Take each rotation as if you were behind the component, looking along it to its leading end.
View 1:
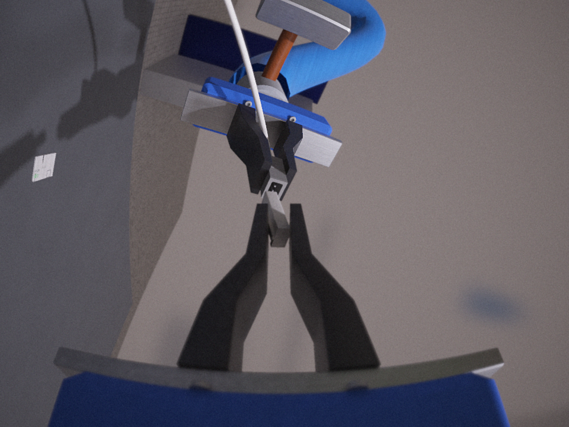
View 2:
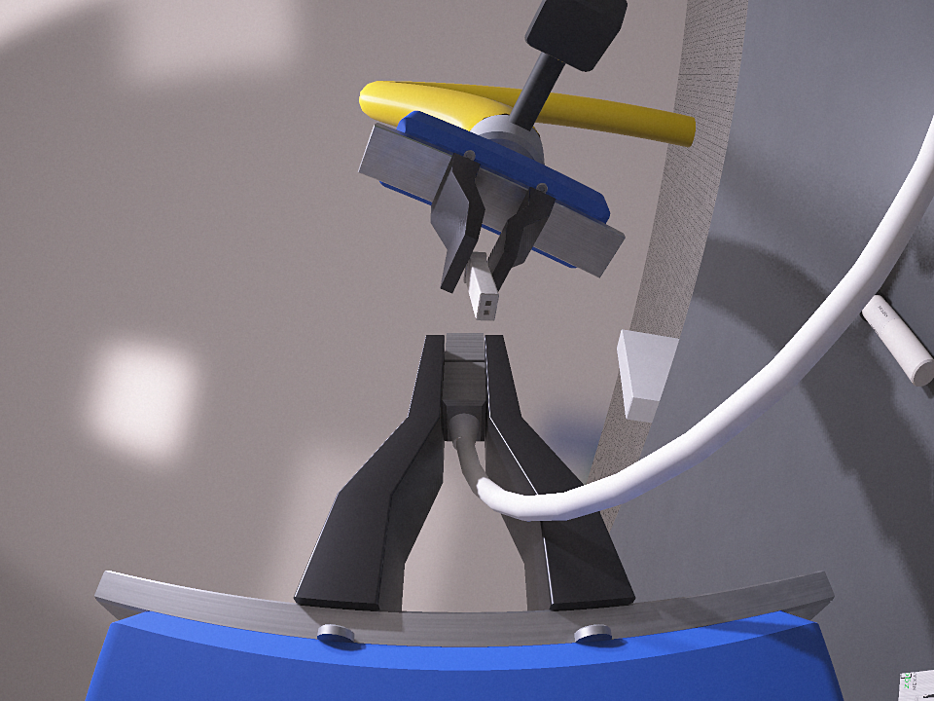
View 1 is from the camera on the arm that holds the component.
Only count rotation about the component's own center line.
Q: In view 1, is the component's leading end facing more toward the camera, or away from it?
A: Away
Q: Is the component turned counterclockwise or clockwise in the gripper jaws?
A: Clockwise
